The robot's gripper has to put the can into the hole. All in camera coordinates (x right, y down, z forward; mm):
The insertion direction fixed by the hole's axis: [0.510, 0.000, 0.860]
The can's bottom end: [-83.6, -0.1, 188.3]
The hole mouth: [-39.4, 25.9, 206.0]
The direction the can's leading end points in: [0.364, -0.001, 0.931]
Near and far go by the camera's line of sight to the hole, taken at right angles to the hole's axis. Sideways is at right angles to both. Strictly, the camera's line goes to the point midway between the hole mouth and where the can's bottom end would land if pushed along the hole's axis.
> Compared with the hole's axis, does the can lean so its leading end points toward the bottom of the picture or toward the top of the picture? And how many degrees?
1° up
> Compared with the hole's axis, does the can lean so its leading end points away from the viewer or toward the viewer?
away
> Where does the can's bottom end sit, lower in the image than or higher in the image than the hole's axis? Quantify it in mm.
28.3 mm higher
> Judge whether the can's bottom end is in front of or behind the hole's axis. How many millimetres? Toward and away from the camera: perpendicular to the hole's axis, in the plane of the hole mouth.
26.7 mm behind
